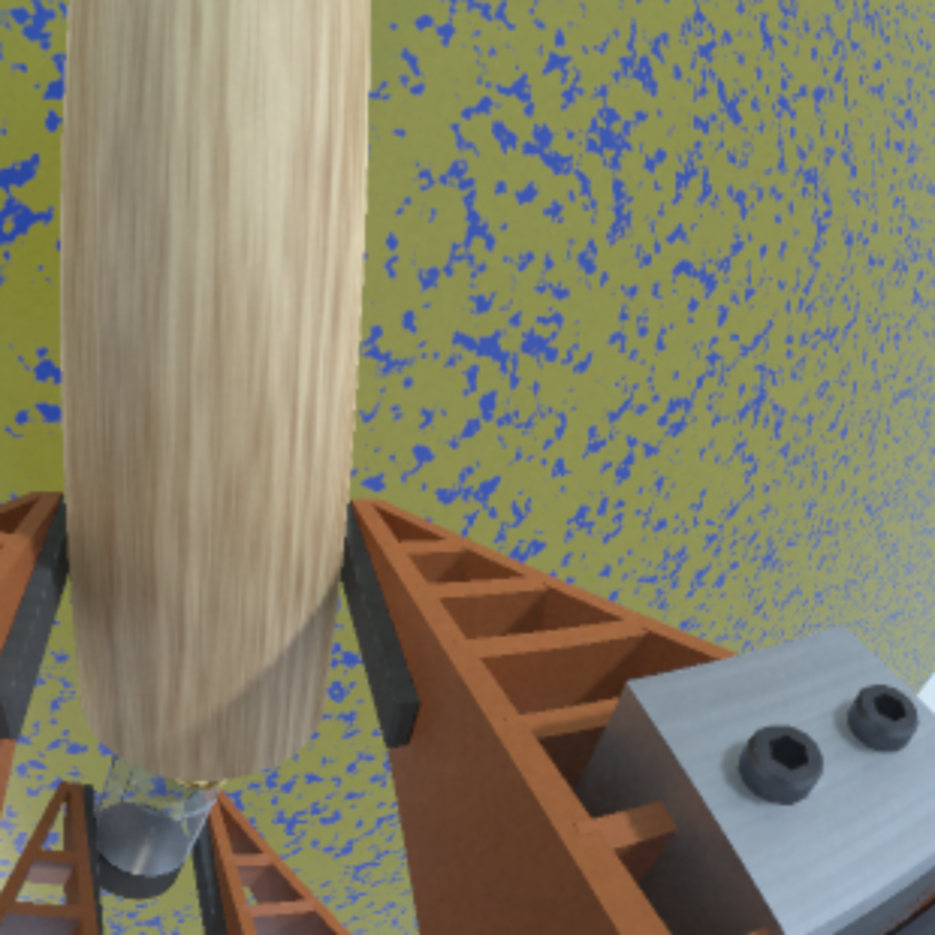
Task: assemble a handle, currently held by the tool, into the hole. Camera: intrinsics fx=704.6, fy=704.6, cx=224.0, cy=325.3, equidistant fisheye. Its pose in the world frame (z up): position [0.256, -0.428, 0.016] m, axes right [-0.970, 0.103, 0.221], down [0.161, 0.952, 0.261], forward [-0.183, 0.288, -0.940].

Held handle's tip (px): (201, 767)
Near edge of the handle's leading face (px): (193, 790)
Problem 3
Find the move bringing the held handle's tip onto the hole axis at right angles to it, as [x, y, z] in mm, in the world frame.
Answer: [0.9, -0.3, -6.9]
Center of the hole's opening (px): (165, 774)
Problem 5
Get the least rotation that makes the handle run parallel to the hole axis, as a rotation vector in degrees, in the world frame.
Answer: [1, 0, -15]
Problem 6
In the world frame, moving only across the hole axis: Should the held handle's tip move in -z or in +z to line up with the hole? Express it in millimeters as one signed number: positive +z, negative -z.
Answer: -6.9
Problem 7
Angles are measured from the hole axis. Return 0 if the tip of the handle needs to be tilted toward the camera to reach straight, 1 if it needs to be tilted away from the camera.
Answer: 0
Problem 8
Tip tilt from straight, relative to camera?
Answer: 7° away from the camera.
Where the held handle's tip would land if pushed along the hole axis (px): (181, 813)
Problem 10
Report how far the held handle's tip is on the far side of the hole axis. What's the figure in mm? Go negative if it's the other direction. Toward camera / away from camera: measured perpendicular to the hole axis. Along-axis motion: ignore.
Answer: -5.8
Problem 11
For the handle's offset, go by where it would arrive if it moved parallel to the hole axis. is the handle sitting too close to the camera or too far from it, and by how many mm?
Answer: too close to the camera, 5.8 mm
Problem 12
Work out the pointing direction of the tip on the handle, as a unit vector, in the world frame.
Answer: [0.13, 0.99, 0.00]
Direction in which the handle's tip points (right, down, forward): [-0.03, 0.96, 0.26]
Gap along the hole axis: 9.8 mm
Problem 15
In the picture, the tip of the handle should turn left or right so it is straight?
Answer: left
